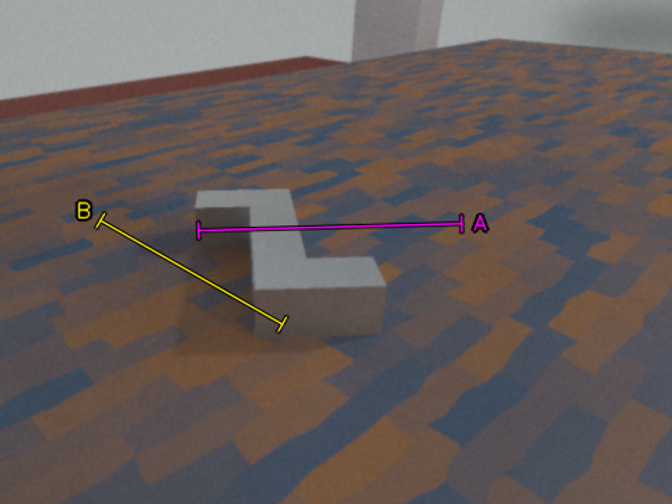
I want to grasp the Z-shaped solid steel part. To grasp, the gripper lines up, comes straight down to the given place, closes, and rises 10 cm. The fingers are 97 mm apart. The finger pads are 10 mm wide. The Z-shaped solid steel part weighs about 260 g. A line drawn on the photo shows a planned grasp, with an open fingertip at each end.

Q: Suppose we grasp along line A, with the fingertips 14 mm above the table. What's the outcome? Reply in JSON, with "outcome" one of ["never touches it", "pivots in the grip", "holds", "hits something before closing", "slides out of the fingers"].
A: {"outcome": "holds"}
